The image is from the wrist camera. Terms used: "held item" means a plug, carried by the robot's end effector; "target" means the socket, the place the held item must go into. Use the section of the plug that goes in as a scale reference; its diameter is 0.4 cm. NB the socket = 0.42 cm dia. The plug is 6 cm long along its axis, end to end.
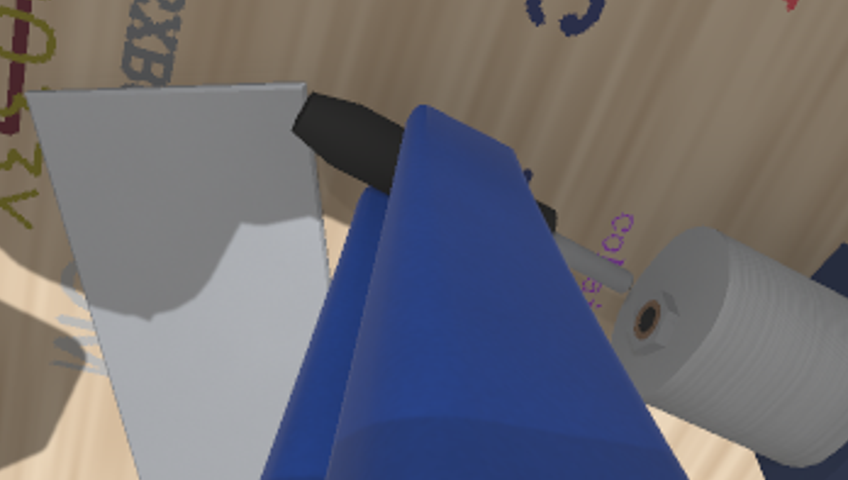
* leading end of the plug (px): [628, 284]
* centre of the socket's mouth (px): [647, 319]
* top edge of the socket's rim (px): [652, 307]
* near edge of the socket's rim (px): [653, 323]
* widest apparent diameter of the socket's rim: 27 px
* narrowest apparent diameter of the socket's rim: 14 px
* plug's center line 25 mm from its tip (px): [501, 217]
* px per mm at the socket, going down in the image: 6.5
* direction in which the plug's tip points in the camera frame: [0.84, 0.45, 0.30]
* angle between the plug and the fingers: 89°
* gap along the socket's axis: 1.1 mm
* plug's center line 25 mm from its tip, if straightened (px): [497, 221]
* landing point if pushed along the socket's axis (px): [633, 286]

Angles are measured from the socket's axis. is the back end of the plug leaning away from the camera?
no

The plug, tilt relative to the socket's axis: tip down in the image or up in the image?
down

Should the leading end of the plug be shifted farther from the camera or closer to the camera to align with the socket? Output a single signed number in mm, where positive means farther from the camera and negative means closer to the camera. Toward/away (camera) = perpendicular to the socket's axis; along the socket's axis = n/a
-8.5
